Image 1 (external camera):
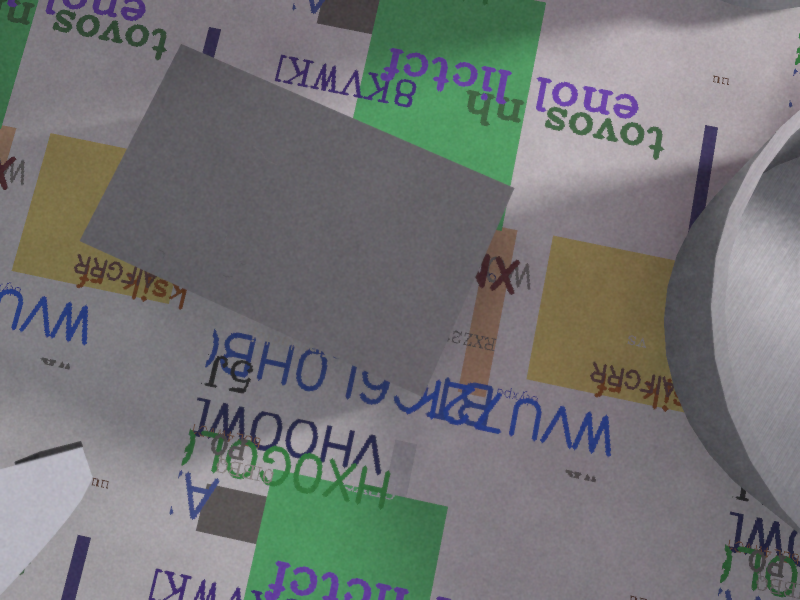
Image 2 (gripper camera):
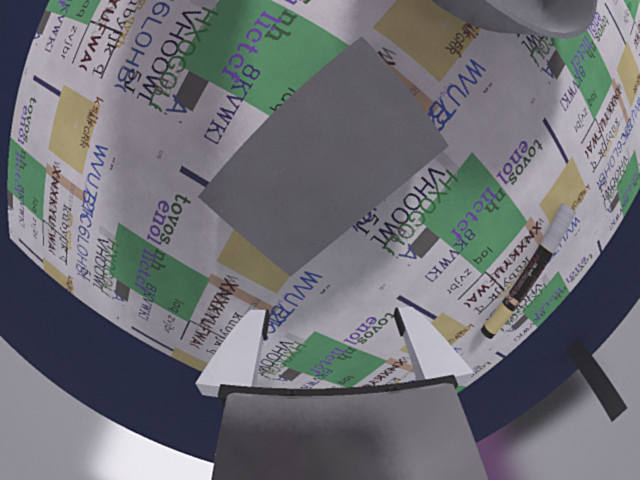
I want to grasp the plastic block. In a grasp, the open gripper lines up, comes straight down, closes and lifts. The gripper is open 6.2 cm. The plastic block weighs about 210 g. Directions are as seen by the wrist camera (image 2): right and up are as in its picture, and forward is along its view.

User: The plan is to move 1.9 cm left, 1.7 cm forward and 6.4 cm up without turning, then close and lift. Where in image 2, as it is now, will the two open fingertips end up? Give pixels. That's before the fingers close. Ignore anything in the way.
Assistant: (240, 190) and (352, 189)

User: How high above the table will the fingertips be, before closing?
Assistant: 1.1 cm

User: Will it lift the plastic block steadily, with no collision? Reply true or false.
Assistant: false

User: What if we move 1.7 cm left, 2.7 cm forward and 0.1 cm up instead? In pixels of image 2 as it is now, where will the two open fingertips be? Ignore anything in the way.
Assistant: (249, 298) and (353, 298)

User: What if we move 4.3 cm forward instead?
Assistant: (281, 295) and (376, 294)

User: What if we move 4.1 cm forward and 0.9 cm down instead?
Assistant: (281, 310) and (376, 308)

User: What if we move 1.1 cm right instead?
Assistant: (291, 314) and (414, 310)

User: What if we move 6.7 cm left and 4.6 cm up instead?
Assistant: (151, 222) and (258, 219)

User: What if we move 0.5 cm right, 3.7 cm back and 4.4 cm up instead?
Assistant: (263, 216) and (437, 217)

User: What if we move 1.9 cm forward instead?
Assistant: (275, 304) and (385, 302)

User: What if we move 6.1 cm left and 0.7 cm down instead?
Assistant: (164, 318) and (272, 325)
